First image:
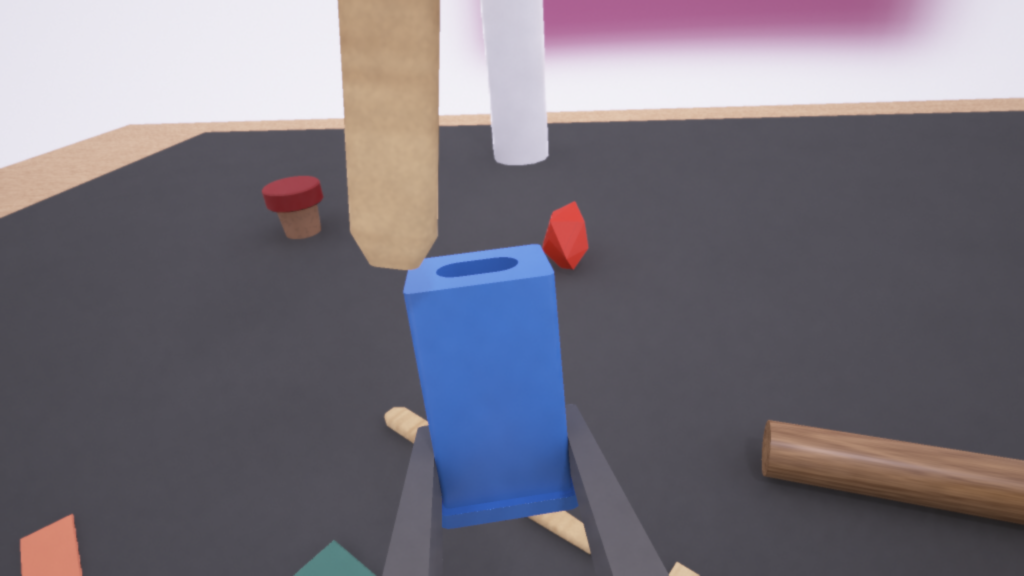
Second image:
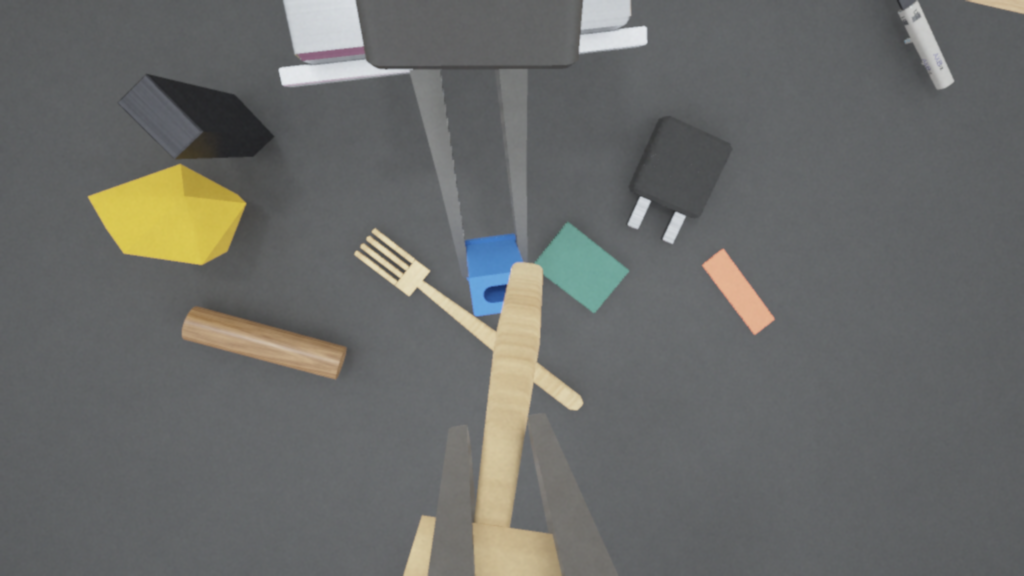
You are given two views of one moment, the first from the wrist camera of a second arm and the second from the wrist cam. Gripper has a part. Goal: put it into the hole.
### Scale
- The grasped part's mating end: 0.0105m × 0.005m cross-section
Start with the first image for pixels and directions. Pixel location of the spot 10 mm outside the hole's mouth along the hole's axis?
(468, 199)
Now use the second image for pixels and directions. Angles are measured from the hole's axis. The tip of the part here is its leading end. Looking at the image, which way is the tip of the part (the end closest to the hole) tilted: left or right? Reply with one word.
right
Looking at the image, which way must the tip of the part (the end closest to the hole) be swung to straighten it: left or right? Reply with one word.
left
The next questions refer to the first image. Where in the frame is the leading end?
(394, 263)
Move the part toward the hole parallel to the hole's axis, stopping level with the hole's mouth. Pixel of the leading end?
(402, 303)
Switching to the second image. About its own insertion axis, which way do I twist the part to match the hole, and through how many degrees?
Counterclockwise, through 13 degrees.
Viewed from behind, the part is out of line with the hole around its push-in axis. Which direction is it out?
Clockwise
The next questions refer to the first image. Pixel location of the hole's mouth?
(477, 266)
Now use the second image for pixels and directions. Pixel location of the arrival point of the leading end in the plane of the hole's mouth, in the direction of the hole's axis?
(525, 261)
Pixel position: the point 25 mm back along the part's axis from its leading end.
(524, 291)
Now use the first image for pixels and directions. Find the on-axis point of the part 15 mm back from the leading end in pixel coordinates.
(392, 140)
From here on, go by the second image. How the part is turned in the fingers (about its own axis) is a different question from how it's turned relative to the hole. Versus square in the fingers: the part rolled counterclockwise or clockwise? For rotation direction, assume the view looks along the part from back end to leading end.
clockwise
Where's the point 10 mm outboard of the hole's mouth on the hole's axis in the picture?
(503, 305)
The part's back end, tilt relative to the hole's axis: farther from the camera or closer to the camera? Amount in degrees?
7° closer
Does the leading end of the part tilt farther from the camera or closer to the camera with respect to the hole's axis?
farther
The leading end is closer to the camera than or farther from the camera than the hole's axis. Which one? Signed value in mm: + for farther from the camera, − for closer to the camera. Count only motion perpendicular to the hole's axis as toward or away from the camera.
-8.7
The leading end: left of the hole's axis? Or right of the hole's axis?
right
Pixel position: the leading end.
(527, 267)
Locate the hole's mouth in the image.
(500, 293)
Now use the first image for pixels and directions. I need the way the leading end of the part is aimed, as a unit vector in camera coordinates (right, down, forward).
[-0.07, 0.90, 0.42]
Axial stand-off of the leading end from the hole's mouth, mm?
5.3 mm
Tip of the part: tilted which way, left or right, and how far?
9° to the left
